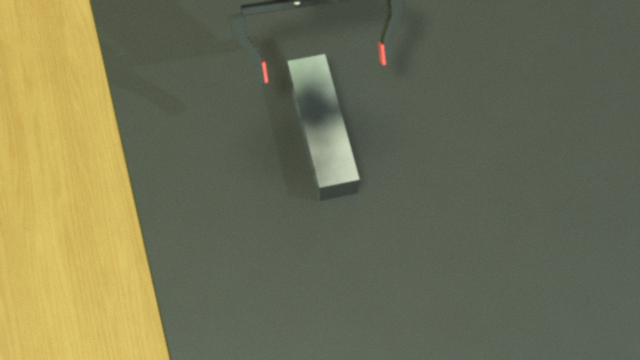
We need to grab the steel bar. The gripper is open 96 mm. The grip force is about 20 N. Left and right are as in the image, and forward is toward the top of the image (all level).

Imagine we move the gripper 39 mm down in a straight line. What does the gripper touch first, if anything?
Nothing
